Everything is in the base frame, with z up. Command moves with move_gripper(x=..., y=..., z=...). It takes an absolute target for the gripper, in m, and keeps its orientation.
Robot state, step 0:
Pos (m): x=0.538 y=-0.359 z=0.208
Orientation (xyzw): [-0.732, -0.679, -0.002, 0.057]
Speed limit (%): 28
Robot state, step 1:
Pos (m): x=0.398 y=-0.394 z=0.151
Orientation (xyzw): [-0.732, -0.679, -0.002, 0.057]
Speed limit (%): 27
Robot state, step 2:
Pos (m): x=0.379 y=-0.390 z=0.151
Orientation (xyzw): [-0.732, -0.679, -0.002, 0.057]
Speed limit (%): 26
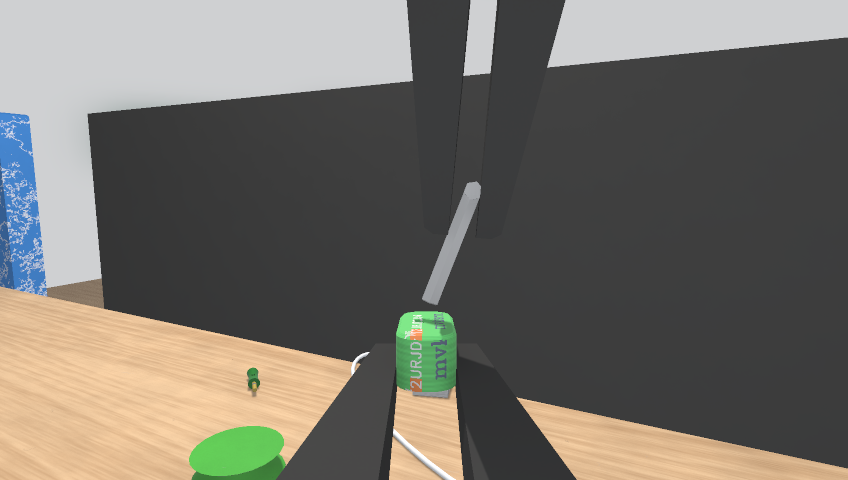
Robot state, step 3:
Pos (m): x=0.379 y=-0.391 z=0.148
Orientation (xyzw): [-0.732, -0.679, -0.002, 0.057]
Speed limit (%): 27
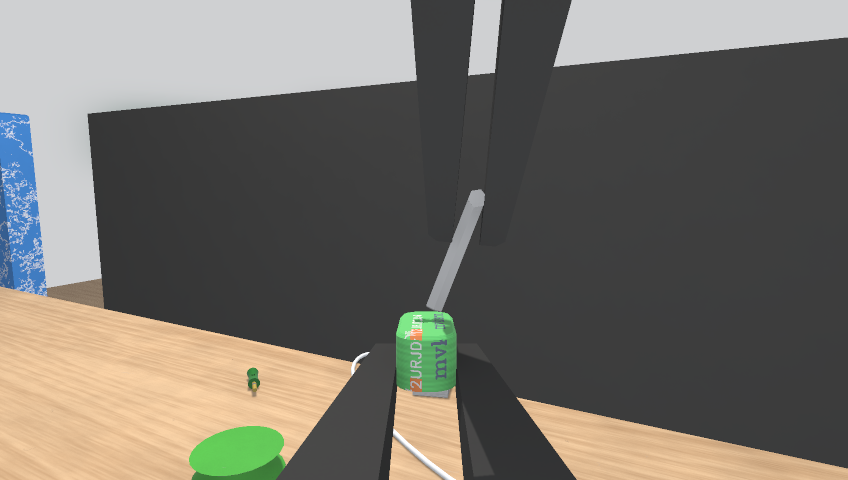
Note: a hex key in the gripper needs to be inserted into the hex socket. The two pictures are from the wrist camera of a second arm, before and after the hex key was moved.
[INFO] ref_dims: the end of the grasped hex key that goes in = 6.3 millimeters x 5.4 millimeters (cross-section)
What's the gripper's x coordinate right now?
0.379
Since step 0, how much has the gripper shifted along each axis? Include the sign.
x=-0.159 y=-0.032 z=-0.060
